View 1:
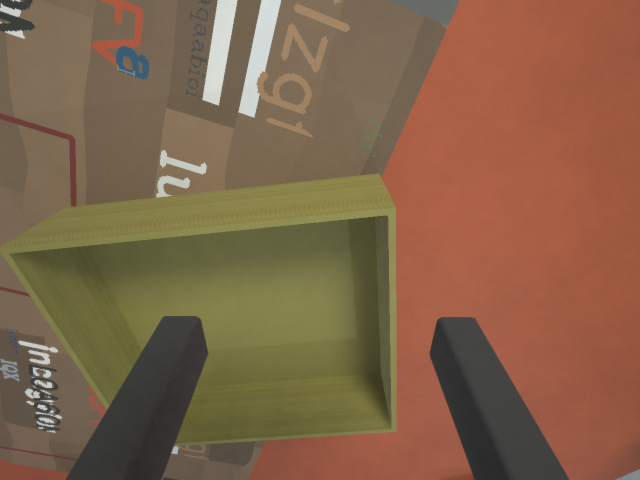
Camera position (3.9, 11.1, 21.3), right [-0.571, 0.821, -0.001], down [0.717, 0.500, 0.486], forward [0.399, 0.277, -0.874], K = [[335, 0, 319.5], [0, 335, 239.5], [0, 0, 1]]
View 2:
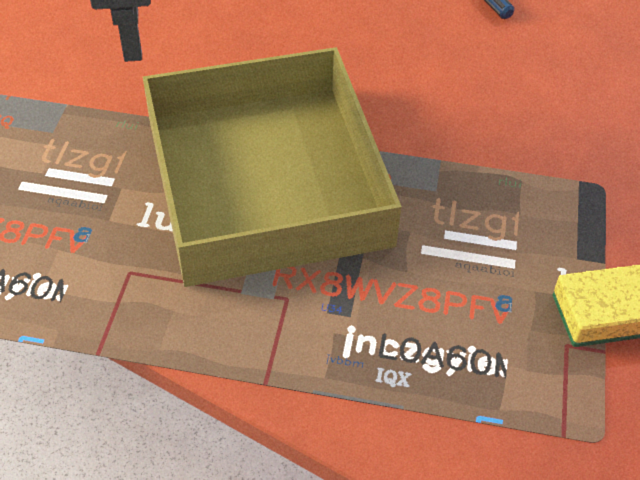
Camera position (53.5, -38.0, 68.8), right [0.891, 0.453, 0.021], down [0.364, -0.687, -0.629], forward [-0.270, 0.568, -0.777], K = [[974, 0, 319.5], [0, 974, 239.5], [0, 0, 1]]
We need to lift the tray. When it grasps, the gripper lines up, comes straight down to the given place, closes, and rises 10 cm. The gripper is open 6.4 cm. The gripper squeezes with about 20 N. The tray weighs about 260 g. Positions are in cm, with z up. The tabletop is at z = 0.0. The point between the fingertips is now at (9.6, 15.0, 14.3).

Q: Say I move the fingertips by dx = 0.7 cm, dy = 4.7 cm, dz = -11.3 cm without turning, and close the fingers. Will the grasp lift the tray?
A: Yes

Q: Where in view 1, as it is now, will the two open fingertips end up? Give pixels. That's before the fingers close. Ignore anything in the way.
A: (324, 240) and (426, 240)
